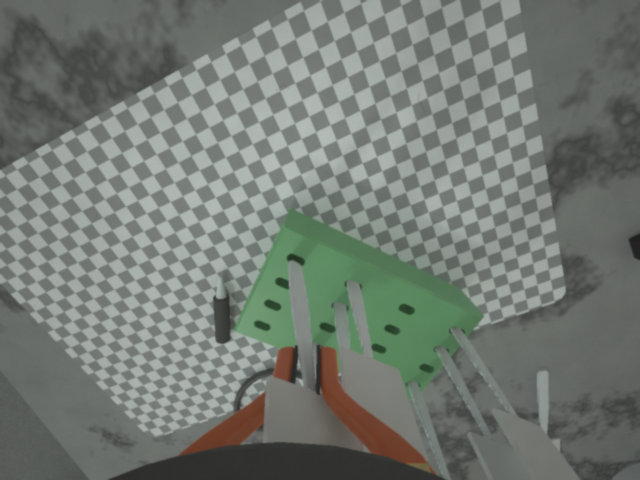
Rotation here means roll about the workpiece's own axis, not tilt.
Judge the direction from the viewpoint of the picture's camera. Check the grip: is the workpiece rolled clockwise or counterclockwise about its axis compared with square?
clockwise
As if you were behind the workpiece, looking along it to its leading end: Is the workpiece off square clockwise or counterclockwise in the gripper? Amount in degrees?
31° clockwise
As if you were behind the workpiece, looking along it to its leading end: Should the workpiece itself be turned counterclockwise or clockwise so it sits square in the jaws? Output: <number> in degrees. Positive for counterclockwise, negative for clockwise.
31
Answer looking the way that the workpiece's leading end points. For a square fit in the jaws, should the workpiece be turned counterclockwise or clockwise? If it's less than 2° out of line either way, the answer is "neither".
counterclockwise
